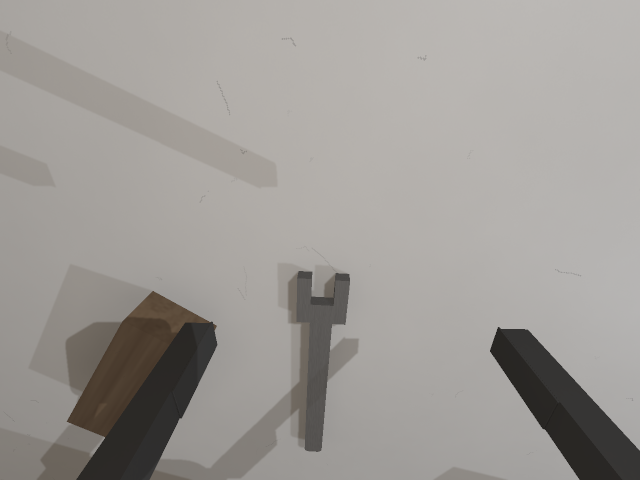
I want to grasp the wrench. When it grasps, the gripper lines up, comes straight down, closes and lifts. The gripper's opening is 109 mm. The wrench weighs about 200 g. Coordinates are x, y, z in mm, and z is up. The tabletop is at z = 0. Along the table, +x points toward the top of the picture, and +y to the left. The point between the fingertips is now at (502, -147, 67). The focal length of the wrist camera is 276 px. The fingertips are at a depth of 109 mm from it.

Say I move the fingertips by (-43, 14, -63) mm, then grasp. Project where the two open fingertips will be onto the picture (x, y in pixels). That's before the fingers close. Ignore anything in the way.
(240, 315) and (403, 318)

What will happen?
It's held firmly, and lifts cleanly.
